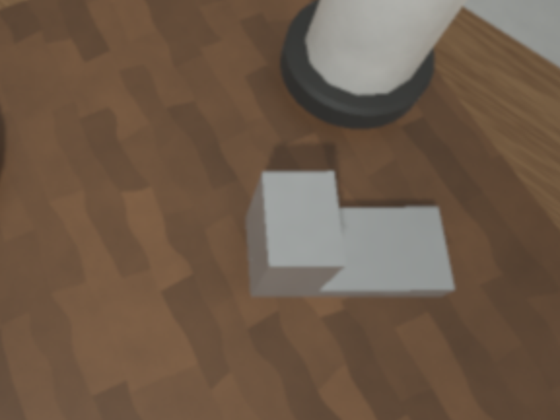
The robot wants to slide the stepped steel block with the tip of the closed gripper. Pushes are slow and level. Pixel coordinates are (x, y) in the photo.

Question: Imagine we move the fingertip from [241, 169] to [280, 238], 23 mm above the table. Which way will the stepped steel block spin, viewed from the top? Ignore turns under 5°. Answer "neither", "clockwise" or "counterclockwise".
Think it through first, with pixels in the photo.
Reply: In the photo, it goes mostly down.
The center of mass is at [318, 243].
The push's line passes left of the center of mass.
Pushing down, left of the center of mass, turns it counterclockwise.
Answer: counterclockwise
